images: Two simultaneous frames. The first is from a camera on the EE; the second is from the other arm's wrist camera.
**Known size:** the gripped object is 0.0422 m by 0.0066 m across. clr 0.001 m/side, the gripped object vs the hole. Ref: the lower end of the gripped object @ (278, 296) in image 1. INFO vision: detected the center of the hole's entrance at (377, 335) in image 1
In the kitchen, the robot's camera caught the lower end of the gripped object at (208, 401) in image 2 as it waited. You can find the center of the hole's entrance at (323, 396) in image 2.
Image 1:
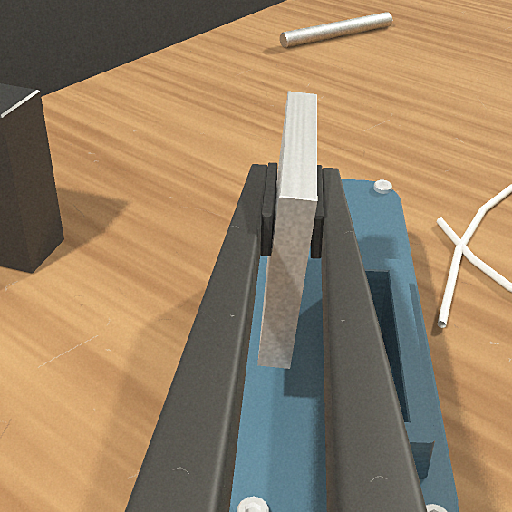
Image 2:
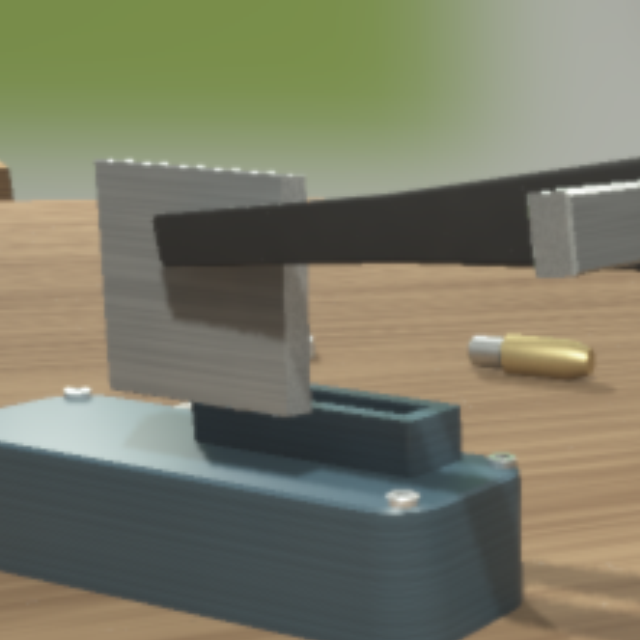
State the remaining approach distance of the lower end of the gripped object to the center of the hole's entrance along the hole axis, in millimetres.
1.8 mm
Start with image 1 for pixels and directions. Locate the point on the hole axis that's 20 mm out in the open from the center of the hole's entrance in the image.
(387, 263)
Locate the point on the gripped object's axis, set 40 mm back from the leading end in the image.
(299, 144)
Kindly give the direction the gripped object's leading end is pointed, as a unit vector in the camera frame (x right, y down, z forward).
[-0.12, 0.85, 0.51]
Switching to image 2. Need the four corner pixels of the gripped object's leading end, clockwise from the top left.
(109, 389), (135, 386), (311, 413), (287, 417)
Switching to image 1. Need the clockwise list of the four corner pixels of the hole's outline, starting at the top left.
(352, 269), (387, 270), (408, 421), (363, 419)
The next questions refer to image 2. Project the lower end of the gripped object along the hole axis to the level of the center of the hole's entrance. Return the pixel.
(209, 410)
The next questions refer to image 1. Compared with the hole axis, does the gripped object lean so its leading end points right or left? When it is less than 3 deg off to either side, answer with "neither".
Left
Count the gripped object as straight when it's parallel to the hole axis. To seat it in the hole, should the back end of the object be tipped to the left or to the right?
left
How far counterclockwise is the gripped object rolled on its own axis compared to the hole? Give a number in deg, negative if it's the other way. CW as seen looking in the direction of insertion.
0
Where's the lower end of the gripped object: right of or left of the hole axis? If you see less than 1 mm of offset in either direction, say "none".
Left
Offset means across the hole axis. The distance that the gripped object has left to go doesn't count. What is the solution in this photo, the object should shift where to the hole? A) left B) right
B
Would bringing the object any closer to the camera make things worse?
No
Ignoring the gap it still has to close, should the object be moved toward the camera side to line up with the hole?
Yes
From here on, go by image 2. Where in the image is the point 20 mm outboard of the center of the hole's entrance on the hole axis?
(316, 292)
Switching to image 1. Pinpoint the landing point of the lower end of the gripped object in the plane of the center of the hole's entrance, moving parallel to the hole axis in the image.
(278, 302)
